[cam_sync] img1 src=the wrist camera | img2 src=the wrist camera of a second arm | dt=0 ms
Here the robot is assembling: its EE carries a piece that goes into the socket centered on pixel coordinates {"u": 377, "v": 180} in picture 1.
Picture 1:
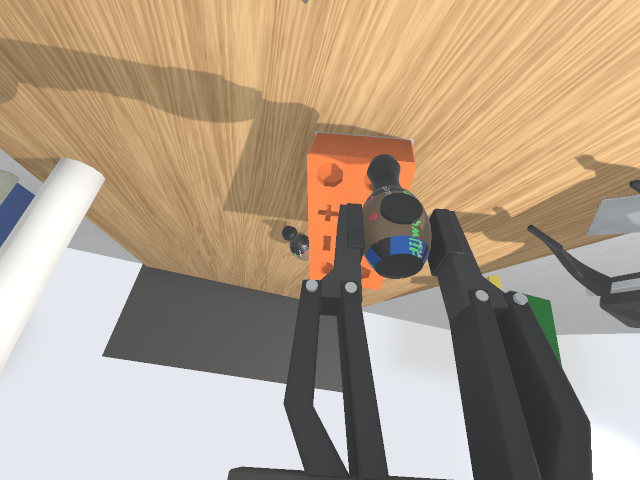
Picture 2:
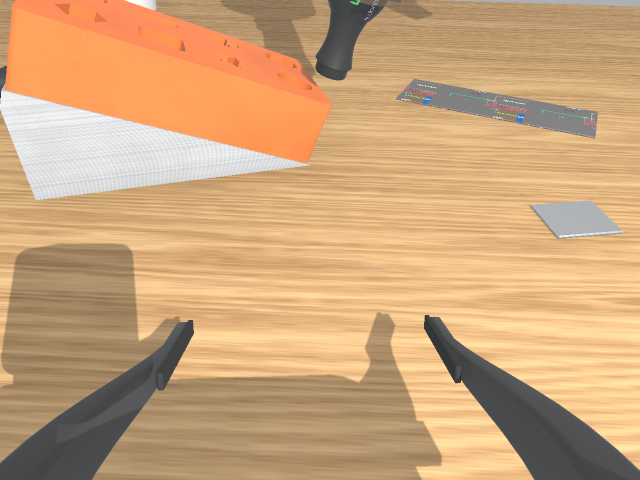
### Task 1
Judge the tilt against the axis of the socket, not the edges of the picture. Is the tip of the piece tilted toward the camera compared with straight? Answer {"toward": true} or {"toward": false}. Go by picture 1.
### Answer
{"toward": true}
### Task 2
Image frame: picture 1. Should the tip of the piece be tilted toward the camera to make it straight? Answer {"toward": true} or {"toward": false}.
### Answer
{"toward": false}
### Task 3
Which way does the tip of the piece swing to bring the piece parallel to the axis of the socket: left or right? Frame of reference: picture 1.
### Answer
right
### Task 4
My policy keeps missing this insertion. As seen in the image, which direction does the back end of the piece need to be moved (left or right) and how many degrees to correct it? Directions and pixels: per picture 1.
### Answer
Left, 6 degrees
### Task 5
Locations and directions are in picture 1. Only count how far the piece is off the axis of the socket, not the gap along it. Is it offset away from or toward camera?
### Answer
Toward
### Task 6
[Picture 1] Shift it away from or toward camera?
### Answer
Away
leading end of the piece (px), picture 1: (382, 165)
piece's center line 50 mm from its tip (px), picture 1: (391, 221)
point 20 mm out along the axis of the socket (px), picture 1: (377, 195)
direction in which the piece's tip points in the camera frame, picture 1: [0.05, -0.78, 0.62]
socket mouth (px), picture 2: (294, 81)
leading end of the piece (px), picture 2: (330, 72)
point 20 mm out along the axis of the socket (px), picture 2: (308, 46)
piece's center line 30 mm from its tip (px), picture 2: (347, 19)
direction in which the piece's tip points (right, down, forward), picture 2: [-0.30, 0.73, 0.61]
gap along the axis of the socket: 11 mm
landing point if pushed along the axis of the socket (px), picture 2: (323, 90)
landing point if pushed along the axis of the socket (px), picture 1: (382, 157)
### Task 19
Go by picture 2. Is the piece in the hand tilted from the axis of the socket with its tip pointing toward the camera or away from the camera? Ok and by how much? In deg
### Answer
away, 9°
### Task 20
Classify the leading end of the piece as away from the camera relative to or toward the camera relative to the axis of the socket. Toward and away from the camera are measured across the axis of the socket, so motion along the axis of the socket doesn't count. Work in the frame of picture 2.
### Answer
away
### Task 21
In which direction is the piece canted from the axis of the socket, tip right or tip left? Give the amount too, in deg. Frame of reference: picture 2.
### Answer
right, 4°
